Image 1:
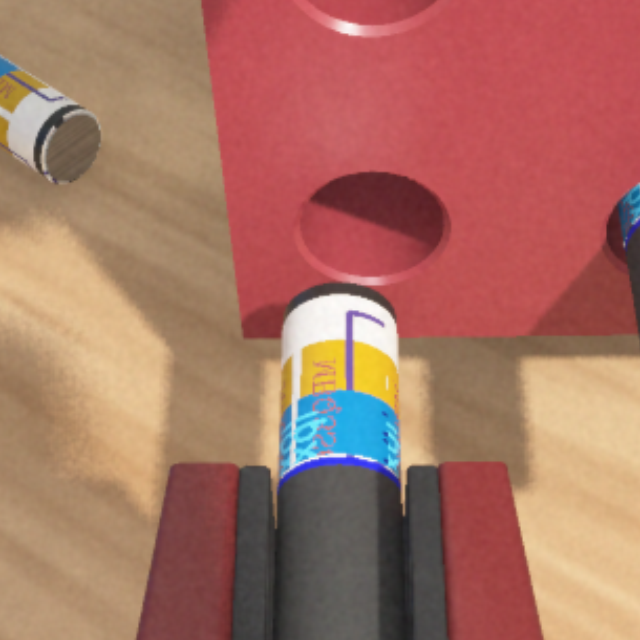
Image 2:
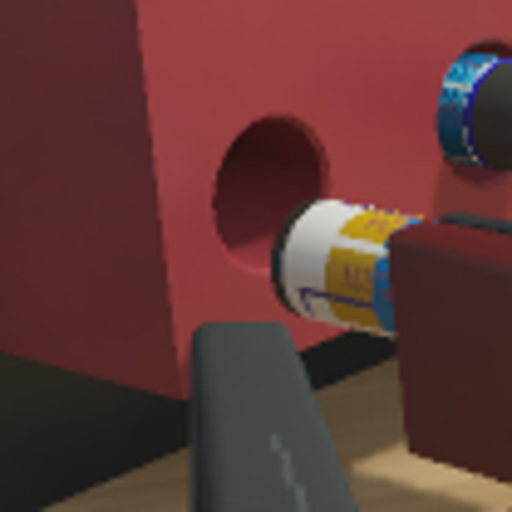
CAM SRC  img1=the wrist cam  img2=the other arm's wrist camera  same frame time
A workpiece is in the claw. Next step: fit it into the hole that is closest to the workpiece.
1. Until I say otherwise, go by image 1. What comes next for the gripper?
Shift the workpiece 3.1 mm right and 3.7 mm toward the camera. Then guide it straight in.
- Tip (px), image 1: (339, 318)
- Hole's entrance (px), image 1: (372, 231)
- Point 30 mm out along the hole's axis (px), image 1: (377, 500)
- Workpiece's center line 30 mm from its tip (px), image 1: (339, 603)
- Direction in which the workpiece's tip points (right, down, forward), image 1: [0.00, -0.84, 0.54]
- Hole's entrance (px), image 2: (272, 194)
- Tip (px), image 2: (310, 257)
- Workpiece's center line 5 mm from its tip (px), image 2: (351, 266)
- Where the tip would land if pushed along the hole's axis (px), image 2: (252, 244)
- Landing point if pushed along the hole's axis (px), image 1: (339, 260)
